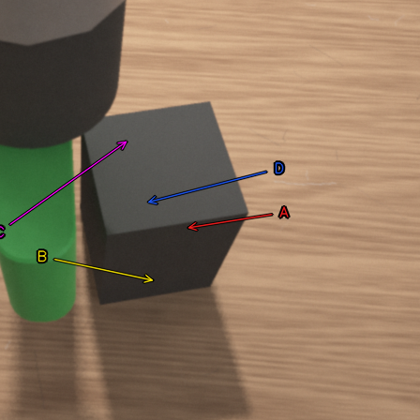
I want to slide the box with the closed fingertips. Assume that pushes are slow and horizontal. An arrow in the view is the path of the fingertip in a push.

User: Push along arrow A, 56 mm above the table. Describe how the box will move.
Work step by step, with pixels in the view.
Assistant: The push goes from (271, 214) to (188, 227).
In the view, it goes mostly left.
The center of mass is at (151, 210). Projected to the push's height, it's at (154, 195).
The push's line passes below the center of mass.
Pushing left, below the center of mass, turns it clockwise.
Answer: It slides, and turns clockwise by about 25° (seen from above).
